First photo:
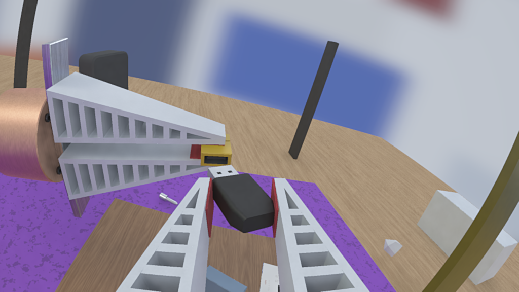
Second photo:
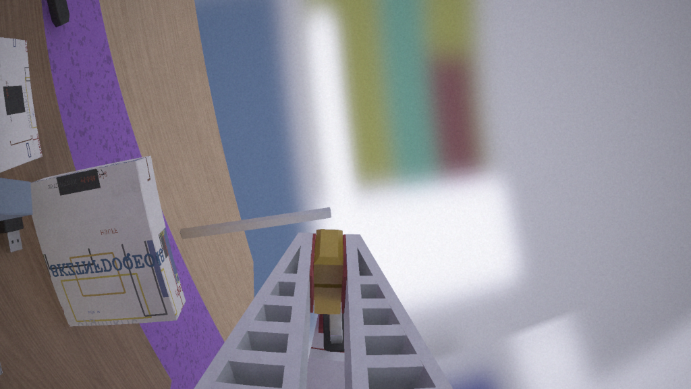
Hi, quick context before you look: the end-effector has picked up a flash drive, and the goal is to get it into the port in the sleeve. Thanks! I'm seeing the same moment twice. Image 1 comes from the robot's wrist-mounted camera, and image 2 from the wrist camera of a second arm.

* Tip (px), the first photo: (219, 170)
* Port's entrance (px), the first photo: (216, 160)
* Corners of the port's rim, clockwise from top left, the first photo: (204, 155), (228, 156), (227, 164), (203, 163)
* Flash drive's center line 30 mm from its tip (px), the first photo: (249, 209)
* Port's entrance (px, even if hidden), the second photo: (327, 296)
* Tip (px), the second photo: (335, 319)
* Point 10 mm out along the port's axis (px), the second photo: (327, 315)
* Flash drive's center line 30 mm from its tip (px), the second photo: (336, 340)
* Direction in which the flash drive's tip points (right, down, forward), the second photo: [0.01, -0.61, -0.80]
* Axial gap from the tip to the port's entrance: 14 mm
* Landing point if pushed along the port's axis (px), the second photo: (336, 295)
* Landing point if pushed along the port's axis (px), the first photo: (218, 155)
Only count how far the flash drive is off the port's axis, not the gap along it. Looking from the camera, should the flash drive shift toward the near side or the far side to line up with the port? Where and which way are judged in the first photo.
Far side
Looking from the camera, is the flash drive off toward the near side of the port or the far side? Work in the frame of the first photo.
Near side
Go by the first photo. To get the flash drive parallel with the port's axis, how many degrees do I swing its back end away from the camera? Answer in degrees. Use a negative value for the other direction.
0
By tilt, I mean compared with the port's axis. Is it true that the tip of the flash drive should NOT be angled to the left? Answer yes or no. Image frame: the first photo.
yes
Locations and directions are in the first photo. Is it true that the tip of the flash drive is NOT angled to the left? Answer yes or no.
no
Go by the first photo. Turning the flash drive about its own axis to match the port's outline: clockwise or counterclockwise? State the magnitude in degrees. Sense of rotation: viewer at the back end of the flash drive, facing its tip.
Counterclockwise, 2°
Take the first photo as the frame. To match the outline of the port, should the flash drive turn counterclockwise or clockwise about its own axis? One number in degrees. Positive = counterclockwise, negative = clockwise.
2
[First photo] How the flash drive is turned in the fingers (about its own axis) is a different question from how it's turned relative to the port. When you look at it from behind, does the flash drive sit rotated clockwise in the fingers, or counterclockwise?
clockwise
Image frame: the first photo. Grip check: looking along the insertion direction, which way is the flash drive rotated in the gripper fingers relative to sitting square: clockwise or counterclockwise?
Clockwise
